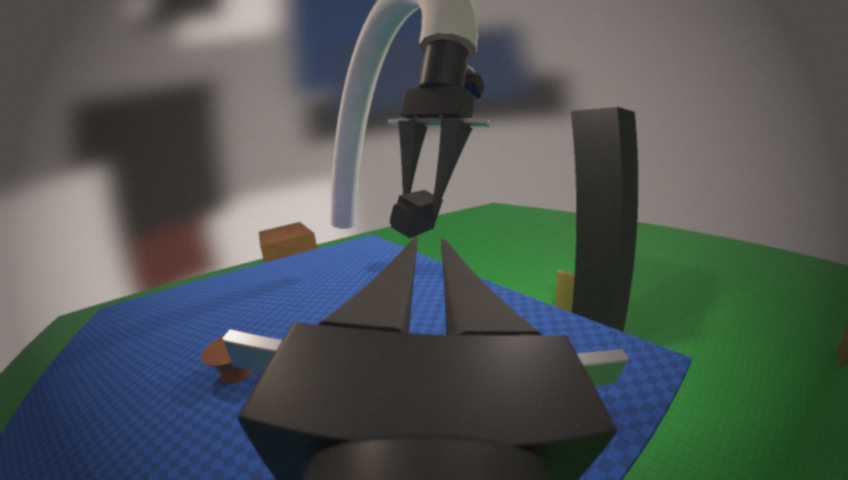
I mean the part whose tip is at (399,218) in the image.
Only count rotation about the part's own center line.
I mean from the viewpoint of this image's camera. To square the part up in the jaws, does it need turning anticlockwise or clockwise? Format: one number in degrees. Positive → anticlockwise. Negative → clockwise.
17.1
